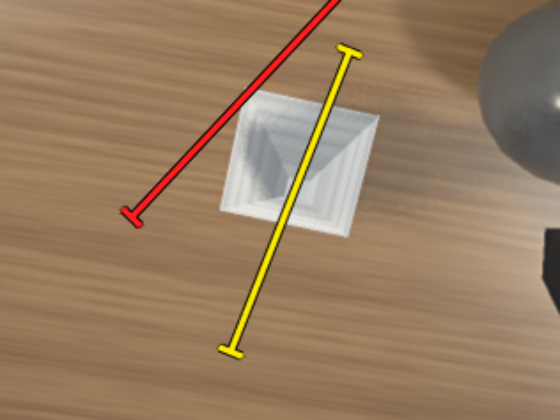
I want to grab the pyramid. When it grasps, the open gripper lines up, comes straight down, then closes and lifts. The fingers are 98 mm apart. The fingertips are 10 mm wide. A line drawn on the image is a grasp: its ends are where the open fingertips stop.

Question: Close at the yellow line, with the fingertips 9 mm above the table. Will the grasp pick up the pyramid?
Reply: No
